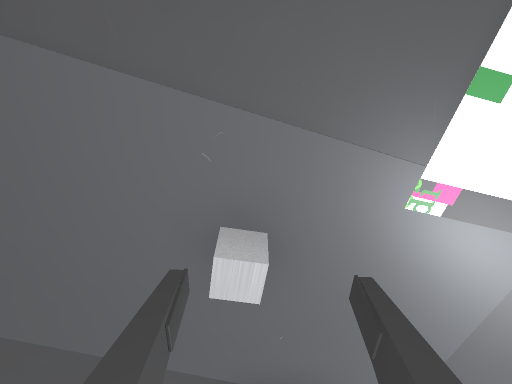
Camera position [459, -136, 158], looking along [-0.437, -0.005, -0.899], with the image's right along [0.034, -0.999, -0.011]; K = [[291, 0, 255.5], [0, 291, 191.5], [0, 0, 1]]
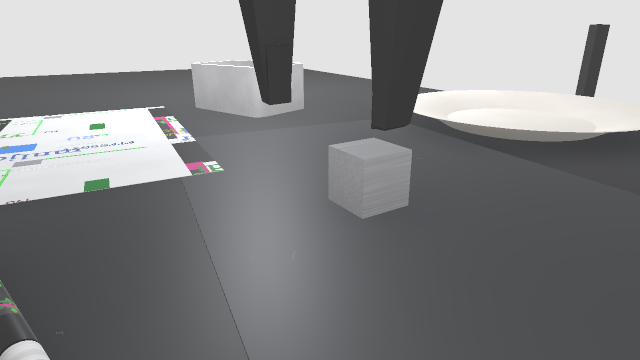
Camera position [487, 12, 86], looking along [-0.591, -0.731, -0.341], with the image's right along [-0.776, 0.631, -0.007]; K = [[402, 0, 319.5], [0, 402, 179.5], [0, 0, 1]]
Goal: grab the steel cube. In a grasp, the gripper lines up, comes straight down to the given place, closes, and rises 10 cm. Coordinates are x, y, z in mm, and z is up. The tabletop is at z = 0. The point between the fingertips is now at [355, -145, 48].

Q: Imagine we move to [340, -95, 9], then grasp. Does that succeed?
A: No

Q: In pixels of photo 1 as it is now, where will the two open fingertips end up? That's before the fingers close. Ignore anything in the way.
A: [125, 253] and [251, 258]

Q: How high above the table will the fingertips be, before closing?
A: 9 mm
